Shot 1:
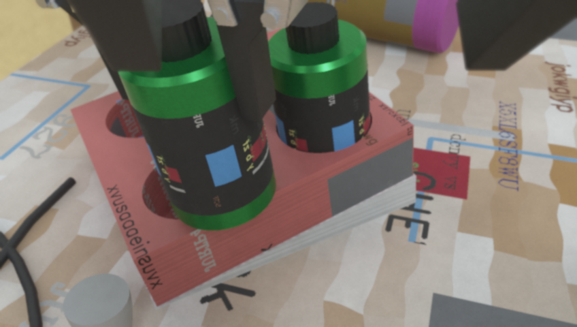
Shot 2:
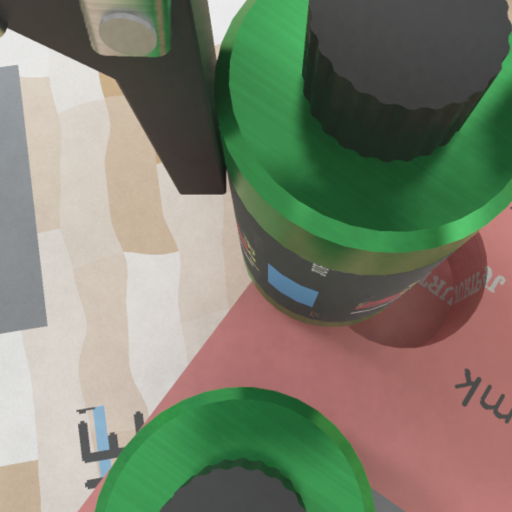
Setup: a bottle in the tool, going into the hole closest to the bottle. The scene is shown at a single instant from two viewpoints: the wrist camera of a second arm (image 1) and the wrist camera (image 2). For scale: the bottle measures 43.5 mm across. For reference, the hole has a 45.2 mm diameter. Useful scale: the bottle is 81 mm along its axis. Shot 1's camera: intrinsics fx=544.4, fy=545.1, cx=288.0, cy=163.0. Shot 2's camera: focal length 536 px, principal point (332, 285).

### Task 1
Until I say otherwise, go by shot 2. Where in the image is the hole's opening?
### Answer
(403, 260)
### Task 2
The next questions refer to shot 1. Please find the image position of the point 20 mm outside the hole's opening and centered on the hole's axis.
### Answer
(180, 145)
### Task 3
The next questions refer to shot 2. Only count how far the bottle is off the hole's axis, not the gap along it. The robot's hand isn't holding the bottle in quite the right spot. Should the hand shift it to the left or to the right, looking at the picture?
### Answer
It should shift it to the right.
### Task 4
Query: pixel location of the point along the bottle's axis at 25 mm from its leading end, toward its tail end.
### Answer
(341, 207)
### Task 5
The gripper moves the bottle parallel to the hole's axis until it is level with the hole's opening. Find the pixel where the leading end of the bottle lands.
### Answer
(328, 244)
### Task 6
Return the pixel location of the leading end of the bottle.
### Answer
(328, 242)
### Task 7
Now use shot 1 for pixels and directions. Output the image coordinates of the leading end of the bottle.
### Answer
(225, 194)
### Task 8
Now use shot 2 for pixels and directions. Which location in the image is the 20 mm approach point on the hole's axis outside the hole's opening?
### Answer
(424, 237)
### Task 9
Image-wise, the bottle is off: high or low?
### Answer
High
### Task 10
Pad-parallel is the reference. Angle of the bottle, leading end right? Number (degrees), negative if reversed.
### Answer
0
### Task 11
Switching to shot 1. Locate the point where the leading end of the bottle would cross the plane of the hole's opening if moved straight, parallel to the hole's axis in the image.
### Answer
(225, 196)
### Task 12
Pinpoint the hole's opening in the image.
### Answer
(193, 181)
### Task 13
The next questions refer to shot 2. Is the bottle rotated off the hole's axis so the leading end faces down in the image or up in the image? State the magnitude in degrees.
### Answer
0 degrees
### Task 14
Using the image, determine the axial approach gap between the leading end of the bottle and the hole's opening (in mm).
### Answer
1.6
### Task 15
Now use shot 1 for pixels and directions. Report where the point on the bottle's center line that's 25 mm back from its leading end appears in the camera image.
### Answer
(211, 147)
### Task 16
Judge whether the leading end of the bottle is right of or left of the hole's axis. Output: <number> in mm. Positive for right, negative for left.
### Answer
11.0
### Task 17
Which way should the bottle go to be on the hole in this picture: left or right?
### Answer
left
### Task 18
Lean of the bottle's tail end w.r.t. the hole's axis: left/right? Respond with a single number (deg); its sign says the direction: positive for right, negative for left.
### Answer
0
